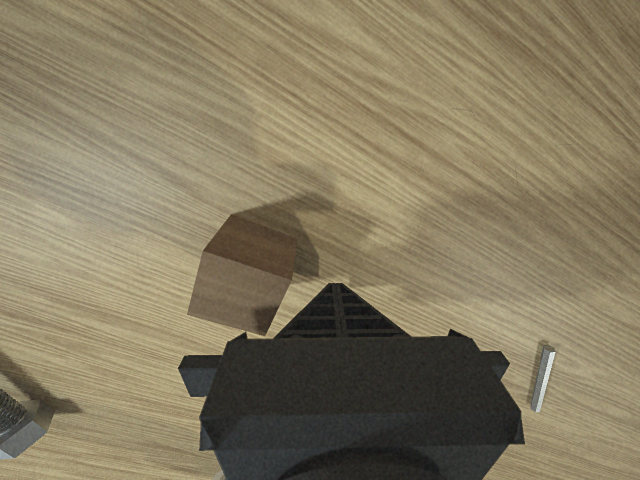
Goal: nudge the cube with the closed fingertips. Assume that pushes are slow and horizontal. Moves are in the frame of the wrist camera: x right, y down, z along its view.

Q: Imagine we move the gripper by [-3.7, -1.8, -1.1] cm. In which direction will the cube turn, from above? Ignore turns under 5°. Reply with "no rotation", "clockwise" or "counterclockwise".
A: counterclockwise
